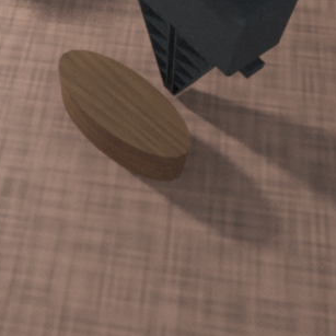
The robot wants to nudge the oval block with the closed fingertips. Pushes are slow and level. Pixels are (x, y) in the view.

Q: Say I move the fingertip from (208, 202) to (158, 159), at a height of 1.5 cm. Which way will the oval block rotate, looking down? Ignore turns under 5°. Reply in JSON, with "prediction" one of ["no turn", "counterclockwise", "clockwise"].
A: {"prediction": "no turn"}
